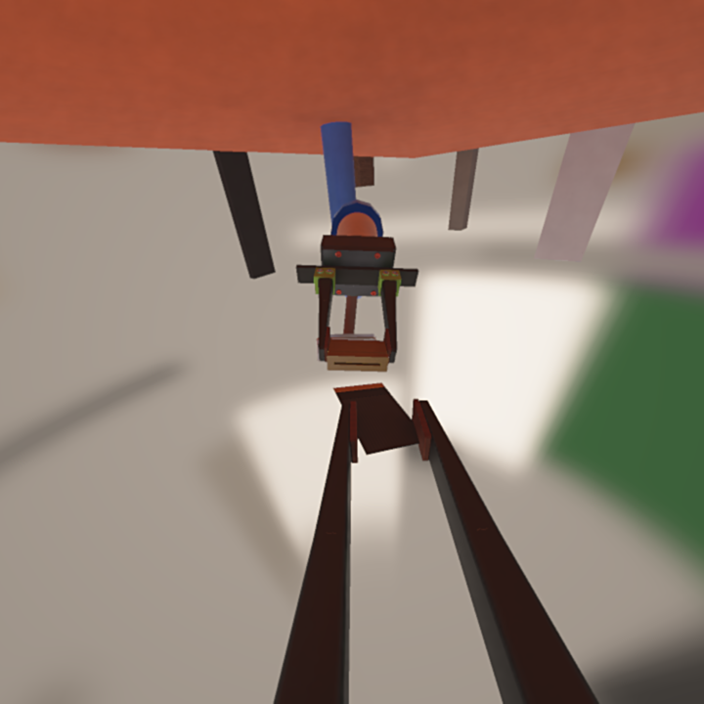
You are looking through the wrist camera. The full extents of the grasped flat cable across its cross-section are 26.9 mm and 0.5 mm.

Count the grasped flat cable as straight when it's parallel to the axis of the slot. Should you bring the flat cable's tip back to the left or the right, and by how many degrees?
The right, 20.5°

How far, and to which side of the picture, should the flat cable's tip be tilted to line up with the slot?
20.5° to the right

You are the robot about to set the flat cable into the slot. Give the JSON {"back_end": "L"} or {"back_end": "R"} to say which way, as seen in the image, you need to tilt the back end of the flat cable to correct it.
{"back_end": "L"}

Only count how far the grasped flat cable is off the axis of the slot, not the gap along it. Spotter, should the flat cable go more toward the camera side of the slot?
No

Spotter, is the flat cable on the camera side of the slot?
Yes

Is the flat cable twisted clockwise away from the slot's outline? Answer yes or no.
Yes

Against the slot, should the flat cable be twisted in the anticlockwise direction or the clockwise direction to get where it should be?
anticlockwise

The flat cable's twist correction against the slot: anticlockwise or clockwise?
The twist correction is anticlockwise.

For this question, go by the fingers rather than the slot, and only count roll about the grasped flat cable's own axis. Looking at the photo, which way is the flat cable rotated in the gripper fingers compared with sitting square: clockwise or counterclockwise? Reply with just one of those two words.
clockwise
